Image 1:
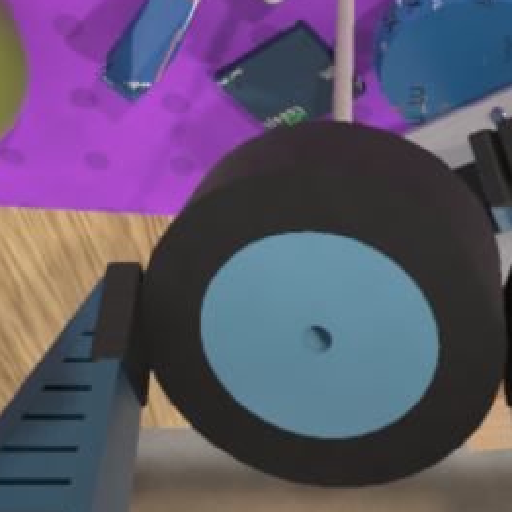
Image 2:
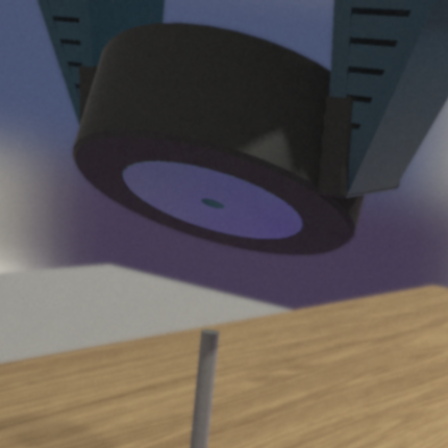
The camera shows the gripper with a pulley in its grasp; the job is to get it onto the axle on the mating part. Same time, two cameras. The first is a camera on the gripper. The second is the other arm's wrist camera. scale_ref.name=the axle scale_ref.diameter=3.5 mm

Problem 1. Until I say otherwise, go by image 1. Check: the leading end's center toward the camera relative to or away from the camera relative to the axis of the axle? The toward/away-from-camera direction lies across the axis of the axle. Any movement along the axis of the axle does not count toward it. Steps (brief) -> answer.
Image 1: leading end at (336, 270), axle at (341, 150)
Image 2: leading end at (212, 203), axle at (210, 331)
Let g be the gap along the axis, d the offset away from image 1's camera, and s the offset to the right in image 1
s ≈ -0.1 mm
In image 1 it looks 19.3 mm out along the axis: 0.72 g + 0.69 d = 19.3
In image 2 it looks 23.0 mm out along the axis: 0.97 g - 0.17 d - 0.15 s = 23.0
Solving: g = 24.2 mm, d = 2.7 mm
So: Away
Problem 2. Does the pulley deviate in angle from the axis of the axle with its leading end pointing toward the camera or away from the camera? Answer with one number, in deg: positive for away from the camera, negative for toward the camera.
24
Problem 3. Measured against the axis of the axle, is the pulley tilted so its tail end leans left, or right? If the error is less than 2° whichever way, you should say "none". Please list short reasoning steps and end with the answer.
Leading end at (336, 270)
10 mm back along its center line: (326, 304)
If it were straight, that would be at (334, 324)
The difference has a component of 8.5 px left
At about 6.6 px/mm, that's 8.5 / 6.6 = 1.3 mm
Its tail end leans asin(1.3 / 10) = 7° that way, so its leading end points right
So: Left
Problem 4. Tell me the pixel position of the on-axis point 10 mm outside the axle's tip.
(339, 192)
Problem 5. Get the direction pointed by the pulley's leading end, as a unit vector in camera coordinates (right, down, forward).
[0.16, -0.34, 0.93]
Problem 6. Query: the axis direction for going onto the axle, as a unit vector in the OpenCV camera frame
[0.03, -0.69, 0.72]
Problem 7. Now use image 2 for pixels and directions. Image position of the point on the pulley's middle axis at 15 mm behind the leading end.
(234, 127)
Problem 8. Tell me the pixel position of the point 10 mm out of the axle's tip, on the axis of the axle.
(215, 279)
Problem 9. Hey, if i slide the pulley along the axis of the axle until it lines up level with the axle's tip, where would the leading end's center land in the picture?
(200, 333)
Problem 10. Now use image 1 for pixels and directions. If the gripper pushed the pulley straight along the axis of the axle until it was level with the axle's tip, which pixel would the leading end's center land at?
(340, 161)
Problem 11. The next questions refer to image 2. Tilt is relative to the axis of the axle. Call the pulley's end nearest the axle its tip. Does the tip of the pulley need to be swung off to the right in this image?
Yes.
